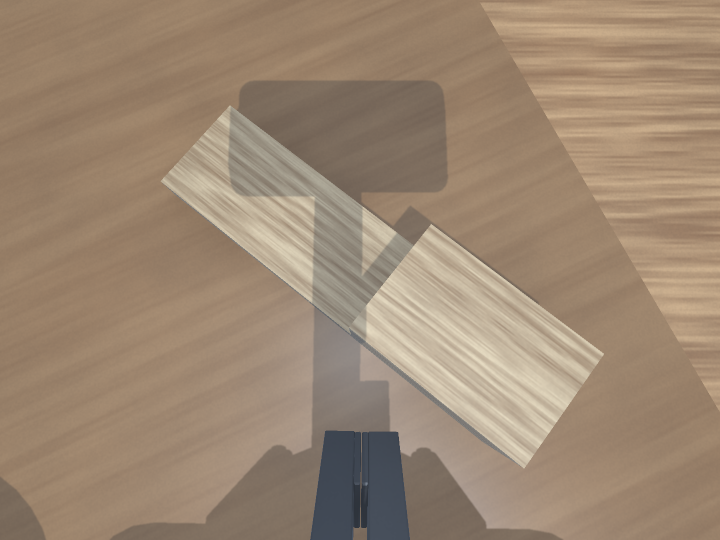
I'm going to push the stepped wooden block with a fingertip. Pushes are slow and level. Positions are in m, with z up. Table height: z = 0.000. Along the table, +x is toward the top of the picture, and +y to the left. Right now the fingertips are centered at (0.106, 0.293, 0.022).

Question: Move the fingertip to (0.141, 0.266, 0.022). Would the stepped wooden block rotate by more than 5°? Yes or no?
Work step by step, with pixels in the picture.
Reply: The push goes from (361, 454) to (455, 326).
In the picture, it goes mostly up.
The center of mass is at (400, 301).
The push's line passes right of the center of mass.
Pushing up, right of the center of mass, turns it counterclockwise.
Answer: Yes

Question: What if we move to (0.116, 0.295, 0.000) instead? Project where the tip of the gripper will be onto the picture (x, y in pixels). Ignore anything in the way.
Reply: (354, 410)

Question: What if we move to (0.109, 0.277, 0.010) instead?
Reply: (417, 437)
